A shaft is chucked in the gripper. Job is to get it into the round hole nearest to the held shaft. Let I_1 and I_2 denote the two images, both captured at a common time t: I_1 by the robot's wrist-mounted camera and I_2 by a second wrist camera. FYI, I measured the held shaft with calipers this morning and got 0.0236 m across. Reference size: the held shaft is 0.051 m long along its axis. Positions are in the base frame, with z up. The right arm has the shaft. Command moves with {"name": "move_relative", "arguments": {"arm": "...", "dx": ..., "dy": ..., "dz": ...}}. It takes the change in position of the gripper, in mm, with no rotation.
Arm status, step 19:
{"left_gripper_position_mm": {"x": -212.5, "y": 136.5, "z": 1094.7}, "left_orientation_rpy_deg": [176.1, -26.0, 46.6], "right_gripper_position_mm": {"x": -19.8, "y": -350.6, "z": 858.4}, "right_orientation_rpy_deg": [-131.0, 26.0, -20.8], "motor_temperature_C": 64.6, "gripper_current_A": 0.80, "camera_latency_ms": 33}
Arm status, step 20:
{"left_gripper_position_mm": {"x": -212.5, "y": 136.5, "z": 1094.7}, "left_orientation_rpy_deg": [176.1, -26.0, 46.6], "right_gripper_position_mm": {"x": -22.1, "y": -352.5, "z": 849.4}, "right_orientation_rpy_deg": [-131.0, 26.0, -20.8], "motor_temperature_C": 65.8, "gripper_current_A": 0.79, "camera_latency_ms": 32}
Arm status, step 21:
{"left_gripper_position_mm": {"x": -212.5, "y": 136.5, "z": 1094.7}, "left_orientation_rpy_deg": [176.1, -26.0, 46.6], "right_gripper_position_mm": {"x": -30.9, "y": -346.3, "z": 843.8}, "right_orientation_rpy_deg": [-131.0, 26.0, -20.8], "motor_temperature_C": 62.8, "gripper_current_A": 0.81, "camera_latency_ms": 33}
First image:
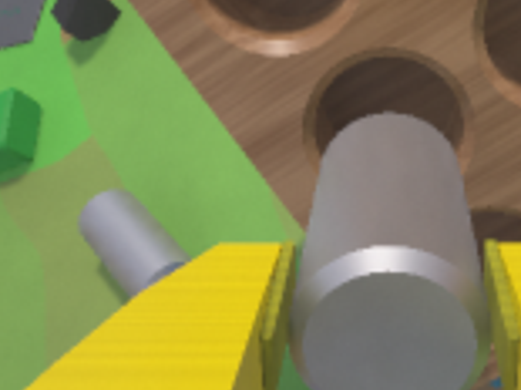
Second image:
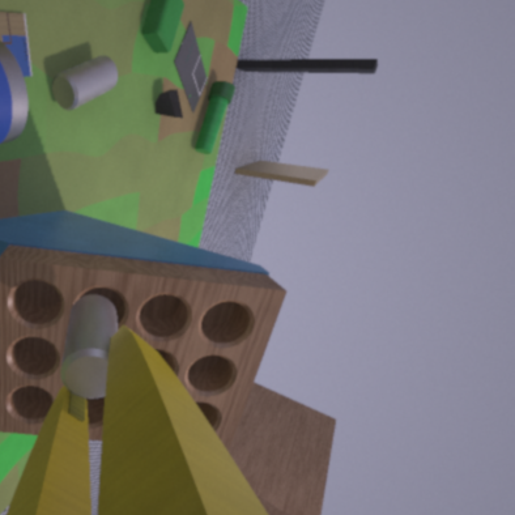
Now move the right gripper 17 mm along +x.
{"name": "move_relative", "arguments": {"arm": "right", "dx": 17.0, "dy": 0.0, "dz": 0.0}}
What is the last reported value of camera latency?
33 ms
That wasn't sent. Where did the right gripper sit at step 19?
{"x": -19.8, "y": -350.6, "z": 858.4}
